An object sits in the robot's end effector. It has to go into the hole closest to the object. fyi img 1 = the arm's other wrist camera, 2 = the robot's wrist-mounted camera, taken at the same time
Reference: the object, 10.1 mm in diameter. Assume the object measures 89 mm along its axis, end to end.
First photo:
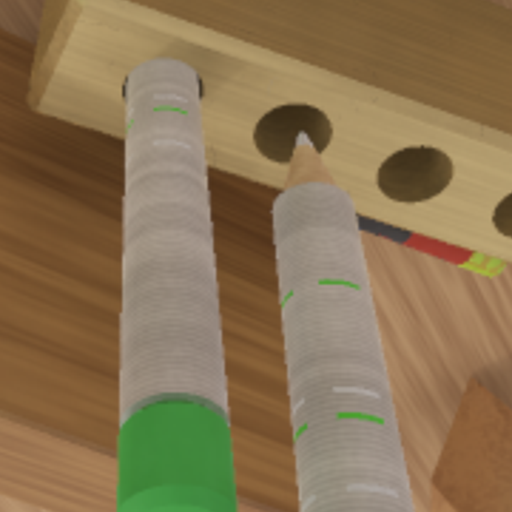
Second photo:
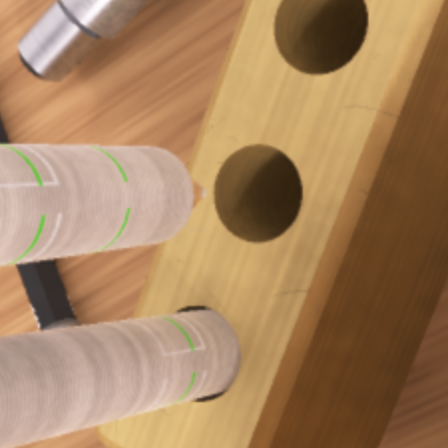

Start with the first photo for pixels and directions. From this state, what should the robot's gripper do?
Swing the object's tail end 4° to the right and 3° toward the viewer, pivoting on its leading end. Move the object 1.3 mm to the left and 4.3 mm away from the viewer. Then push it straight in.
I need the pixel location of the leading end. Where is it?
(302, 134)
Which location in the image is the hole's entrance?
(292, 134)
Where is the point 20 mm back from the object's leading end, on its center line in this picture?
(319, 257)
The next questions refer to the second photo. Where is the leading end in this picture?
(202, 191)
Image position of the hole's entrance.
(257, 193)
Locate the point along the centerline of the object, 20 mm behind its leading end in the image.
(117, 197)
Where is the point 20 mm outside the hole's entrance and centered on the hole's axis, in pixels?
(171, 188)
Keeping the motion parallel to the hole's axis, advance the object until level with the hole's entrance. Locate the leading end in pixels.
(222, 193)
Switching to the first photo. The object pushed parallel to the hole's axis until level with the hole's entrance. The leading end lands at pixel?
(296, 110)
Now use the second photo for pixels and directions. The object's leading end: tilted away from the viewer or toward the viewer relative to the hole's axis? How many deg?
4° away
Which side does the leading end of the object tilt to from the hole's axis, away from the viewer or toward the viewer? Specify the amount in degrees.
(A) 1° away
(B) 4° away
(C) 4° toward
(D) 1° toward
B
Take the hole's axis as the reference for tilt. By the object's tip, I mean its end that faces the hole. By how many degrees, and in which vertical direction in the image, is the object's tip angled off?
3° up
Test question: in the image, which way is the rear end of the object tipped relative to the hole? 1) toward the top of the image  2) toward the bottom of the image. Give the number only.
2
